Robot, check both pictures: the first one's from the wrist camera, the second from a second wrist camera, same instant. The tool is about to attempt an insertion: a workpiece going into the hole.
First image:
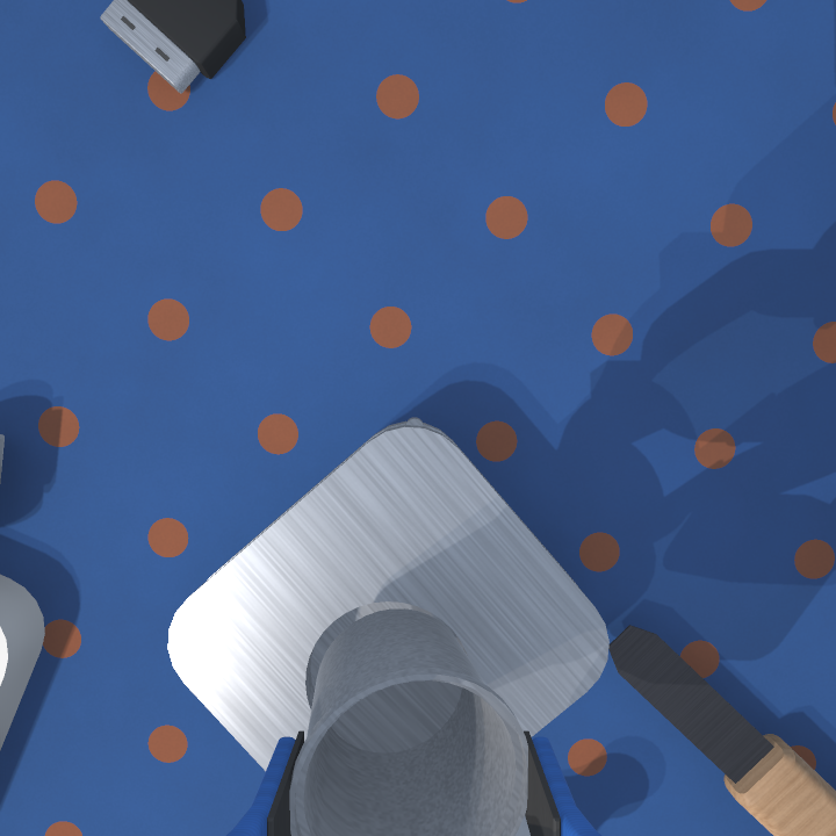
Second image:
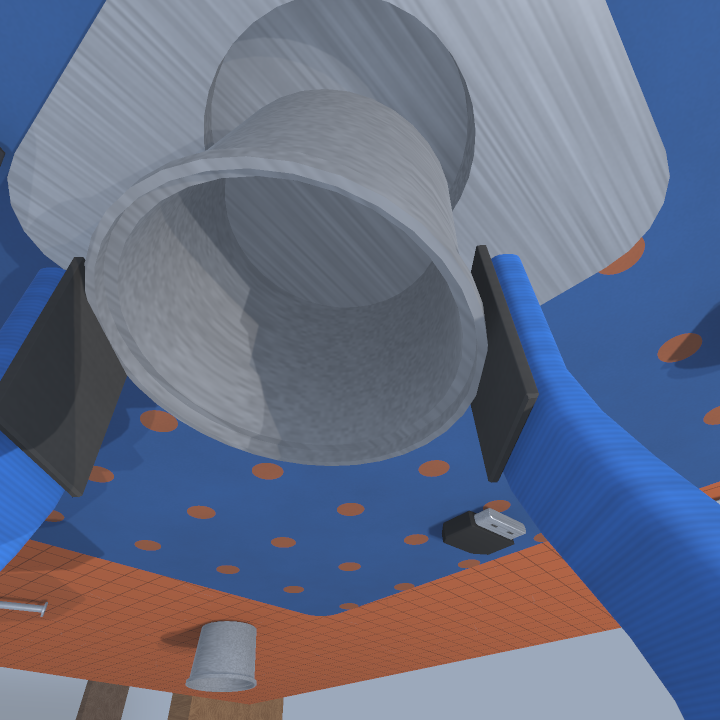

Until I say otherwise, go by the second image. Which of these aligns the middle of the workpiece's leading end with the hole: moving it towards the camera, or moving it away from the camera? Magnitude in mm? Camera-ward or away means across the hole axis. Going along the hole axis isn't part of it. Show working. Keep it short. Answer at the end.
The second image: leading end at (333, 217), hole at (341, 160)
The first image: leading end at (393, 681), hole at (388, 682)
Let g be the gap along the axis, d the offset away from the second image's camera, and s the offset to the right in the second image
s ≈ -1.2 mm
In the second image it looks 8.7 mm out along the axis: 0.38 g + 0.93 d + 0.02 s = 8.7
In the first image it looks -0.3 mm out along the axis: 0.54 g - 0.84 d + 0.03 s = -0.3
Solving: g = 8.6 mm, d = 5.9 mm
Answer: towards, 5.9 mm
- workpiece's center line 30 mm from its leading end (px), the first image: (412, 779)
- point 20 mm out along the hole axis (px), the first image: (384, 736)
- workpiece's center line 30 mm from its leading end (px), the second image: (290, 338)
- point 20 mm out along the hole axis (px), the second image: (341, 219)
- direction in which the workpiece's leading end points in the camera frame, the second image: [0.14, -0.70, 0.70]
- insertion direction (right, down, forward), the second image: [-0.03, -0.71, 0.70]
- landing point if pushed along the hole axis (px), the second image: (333, 193)
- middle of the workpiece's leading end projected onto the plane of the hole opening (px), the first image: (394, 662)
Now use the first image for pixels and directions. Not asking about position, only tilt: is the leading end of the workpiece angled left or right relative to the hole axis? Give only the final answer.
left
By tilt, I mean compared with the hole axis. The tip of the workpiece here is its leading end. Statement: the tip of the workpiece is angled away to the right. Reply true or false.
false
